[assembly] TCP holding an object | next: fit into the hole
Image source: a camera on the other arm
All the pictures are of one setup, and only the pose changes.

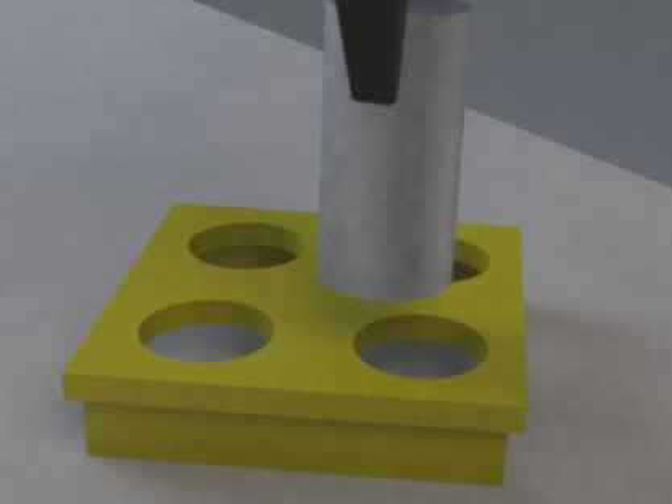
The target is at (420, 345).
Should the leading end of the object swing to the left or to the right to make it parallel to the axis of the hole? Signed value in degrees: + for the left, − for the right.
-0.6
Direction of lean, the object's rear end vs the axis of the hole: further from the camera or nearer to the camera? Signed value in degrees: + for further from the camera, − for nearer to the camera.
+3.7
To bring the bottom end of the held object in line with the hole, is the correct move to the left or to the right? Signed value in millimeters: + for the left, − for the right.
-9
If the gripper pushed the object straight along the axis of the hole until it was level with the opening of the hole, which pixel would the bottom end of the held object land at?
(381, 332)
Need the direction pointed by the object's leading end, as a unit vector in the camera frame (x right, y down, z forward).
[-0.06, 0.93, 0.36]

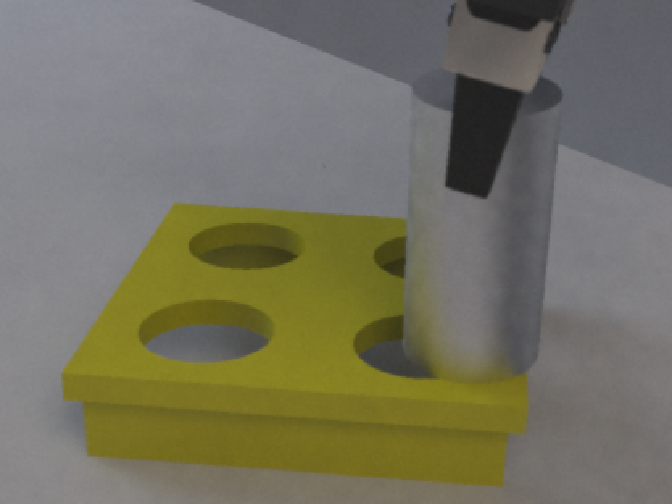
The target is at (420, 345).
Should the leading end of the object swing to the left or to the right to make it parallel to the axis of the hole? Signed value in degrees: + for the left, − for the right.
+0.7
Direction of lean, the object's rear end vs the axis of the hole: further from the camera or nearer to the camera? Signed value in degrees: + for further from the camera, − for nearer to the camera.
-3.4
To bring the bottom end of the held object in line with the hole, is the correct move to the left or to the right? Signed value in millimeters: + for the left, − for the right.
+11
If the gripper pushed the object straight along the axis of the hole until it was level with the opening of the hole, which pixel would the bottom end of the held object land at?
(470, 350)
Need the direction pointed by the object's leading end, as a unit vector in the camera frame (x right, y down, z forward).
[-0.04, 0.88, 0.48]

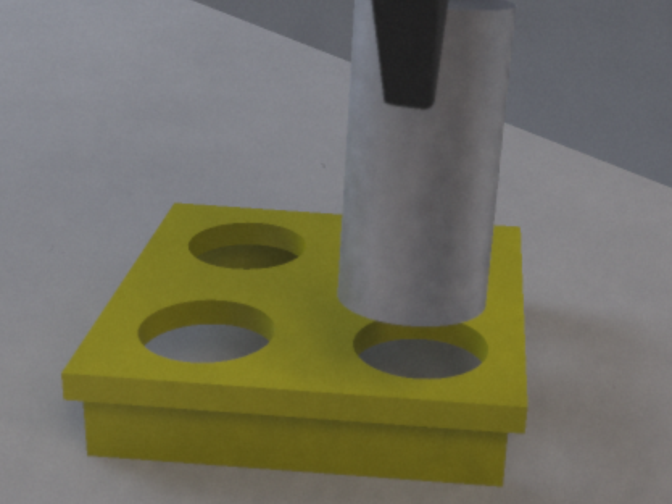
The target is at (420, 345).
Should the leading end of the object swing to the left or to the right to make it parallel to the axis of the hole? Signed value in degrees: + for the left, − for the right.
-1.4
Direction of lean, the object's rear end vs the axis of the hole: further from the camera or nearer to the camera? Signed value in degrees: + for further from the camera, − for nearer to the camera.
+5.4
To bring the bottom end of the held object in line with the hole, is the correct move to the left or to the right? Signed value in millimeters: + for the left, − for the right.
-3
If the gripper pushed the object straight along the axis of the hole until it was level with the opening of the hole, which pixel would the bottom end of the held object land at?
(407, 385)
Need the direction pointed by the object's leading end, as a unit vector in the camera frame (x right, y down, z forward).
[-0.08, 0.94, 0.34]

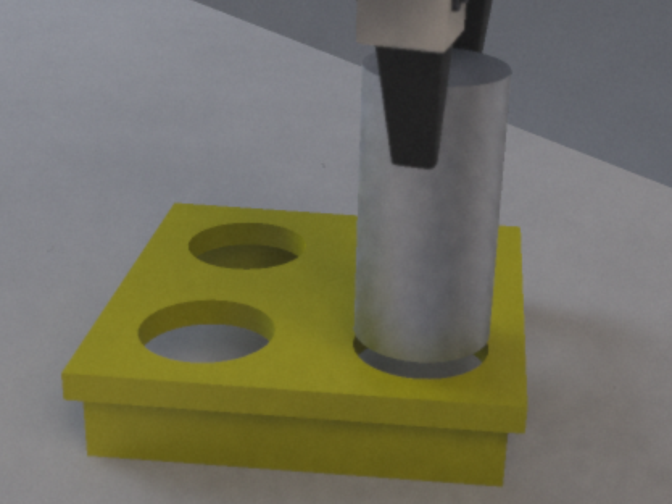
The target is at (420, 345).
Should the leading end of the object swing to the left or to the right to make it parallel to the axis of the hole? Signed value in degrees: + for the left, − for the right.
0.0
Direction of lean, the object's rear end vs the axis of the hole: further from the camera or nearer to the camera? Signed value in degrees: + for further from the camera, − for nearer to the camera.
0.0
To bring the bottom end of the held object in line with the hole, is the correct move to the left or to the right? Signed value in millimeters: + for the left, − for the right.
0
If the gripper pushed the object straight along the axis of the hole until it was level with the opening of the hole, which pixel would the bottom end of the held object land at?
(420, 345)
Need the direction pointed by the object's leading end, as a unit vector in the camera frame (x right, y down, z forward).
[-0.05, 0.90, 0.42]
